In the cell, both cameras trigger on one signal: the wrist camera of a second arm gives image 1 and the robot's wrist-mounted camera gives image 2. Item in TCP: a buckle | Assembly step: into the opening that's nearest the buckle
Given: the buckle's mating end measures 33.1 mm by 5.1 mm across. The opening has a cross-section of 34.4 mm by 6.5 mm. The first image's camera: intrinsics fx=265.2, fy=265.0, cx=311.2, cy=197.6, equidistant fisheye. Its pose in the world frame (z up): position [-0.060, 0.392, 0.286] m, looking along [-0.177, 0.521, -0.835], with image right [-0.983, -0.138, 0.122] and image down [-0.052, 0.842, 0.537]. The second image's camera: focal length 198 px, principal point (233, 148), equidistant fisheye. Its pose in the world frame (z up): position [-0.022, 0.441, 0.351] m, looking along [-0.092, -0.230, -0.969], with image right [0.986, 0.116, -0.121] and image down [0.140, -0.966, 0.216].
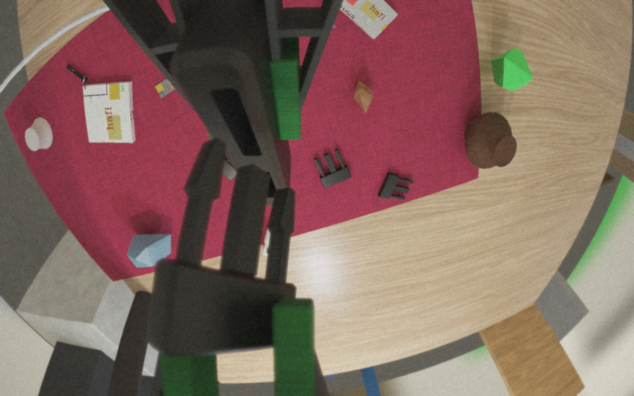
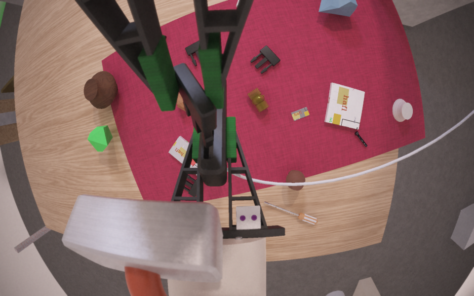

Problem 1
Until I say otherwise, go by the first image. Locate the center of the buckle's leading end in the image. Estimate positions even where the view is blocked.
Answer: (254, 170)

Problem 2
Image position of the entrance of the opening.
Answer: (240, 129)

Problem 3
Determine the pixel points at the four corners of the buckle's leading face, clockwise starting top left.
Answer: (201, 143), (216, 137), (296, 191), (281, 193)

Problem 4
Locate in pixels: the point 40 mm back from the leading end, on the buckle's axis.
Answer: (231, 342)

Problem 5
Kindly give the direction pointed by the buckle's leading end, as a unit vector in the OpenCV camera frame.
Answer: [0.08, -0.93, 0.36]

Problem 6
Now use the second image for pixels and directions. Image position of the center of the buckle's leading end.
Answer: (198, 128)

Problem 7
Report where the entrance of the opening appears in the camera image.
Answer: (209, 136)

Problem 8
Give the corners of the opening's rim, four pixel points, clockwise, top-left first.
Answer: (206, 117), (214, 117), (213, 159), (203, 159)

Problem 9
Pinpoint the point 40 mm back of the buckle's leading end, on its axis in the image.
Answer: (192, 87)

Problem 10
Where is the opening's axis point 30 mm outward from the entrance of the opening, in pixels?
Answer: (203, 109)

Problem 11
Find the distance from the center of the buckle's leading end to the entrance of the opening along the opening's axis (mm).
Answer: 12.6 mm

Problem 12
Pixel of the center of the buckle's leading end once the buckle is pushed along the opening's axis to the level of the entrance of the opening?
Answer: (201, 138)

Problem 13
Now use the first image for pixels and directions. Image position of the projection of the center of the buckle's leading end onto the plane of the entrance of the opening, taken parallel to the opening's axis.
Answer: (258, 125)

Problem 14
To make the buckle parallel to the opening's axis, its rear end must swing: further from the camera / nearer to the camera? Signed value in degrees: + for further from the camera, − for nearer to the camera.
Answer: 4

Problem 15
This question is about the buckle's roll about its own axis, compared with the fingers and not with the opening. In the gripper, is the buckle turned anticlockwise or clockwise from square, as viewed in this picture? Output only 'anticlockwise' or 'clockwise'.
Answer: anticlockwise

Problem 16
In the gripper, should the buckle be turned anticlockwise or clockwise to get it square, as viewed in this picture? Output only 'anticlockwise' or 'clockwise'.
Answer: clockwise

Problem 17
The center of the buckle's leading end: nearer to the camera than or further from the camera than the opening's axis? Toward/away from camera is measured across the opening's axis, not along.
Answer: Nearer

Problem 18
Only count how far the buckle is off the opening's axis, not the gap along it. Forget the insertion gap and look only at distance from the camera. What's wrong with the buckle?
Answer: Too close to the camera.

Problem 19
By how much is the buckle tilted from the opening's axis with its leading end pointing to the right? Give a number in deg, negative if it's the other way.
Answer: 6

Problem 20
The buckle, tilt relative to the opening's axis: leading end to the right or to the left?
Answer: Right

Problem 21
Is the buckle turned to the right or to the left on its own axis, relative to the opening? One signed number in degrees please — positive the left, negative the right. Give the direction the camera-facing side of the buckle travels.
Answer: 30

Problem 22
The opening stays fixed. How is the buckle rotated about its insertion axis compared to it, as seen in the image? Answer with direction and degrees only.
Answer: counterclockwise 30 degrees

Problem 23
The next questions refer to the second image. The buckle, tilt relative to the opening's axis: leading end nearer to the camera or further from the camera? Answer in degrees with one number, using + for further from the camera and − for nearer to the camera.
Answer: 6

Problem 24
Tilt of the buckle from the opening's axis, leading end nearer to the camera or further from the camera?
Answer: Further
